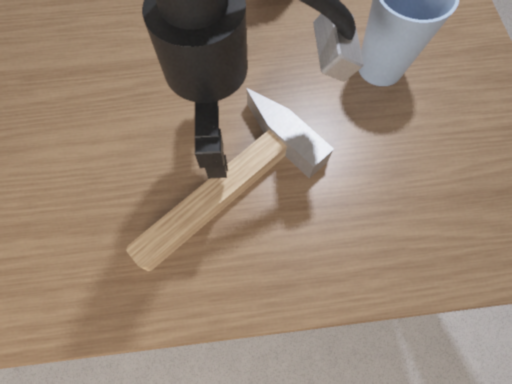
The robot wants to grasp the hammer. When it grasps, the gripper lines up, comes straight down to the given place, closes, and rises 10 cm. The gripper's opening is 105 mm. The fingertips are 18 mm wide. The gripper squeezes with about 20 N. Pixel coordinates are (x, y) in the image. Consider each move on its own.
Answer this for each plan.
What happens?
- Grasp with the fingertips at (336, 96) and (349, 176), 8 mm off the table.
The fingers miss it, and close on air.
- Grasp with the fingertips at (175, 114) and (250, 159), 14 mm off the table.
A finger hits the hammer on the way in.
